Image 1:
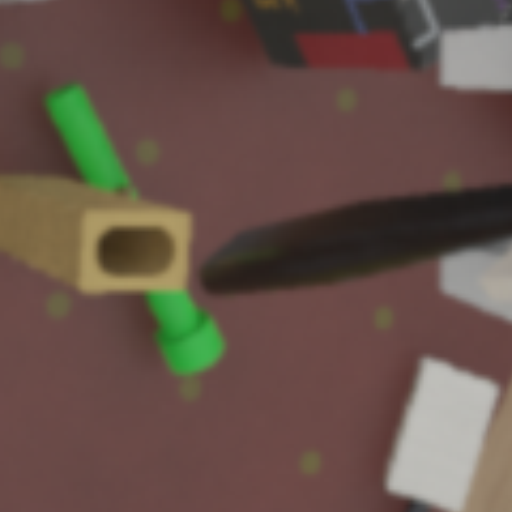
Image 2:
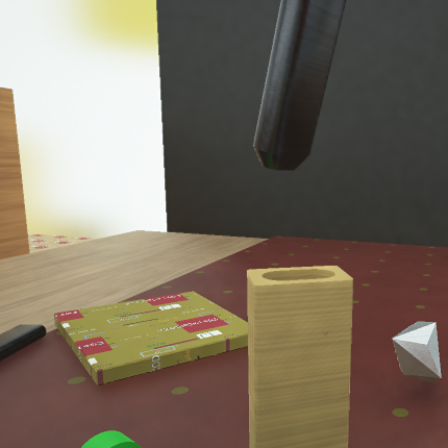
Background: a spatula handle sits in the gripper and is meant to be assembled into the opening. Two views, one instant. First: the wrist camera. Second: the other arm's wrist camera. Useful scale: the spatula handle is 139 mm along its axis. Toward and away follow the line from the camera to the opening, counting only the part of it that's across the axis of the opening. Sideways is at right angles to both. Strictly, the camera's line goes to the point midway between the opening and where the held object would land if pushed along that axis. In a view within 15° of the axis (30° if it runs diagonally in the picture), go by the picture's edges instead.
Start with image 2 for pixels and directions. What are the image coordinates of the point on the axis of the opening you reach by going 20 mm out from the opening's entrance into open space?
[300, 195]

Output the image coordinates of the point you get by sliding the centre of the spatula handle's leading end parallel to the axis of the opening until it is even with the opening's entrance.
[279, 277]

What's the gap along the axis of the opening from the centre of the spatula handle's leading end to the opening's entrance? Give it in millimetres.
26.6 mm

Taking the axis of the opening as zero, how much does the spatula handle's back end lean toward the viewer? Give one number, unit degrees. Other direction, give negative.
+12

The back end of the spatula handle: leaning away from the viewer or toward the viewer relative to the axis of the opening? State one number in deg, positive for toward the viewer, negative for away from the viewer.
+12

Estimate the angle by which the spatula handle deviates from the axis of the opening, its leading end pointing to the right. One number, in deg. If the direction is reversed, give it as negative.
-12

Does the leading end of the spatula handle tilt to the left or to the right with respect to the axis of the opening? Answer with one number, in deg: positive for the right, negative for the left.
-12

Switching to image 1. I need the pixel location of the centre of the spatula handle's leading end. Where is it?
[226, 264]

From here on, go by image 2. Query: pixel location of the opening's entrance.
[299, 274]

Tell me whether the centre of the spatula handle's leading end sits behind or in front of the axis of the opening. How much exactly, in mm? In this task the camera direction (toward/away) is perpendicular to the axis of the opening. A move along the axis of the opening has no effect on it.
2.9 mm in front

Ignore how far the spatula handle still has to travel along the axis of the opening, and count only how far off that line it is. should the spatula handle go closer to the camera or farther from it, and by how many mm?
farther from the camera, 2.9 mm

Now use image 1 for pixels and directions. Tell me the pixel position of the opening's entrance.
[136, 251]

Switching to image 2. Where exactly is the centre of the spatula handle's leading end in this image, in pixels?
[279, 167]

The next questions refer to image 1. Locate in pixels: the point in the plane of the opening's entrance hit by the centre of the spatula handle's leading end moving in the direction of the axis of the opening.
[160, 241]

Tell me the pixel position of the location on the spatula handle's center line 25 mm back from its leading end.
[281, 254]

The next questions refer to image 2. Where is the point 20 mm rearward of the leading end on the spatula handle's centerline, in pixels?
[297, 79]

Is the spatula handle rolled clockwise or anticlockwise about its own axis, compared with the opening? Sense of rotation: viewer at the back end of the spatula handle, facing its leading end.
anticlockwise

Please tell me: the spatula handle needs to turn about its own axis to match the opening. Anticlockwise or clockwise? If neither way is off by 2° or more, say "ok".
clockwise
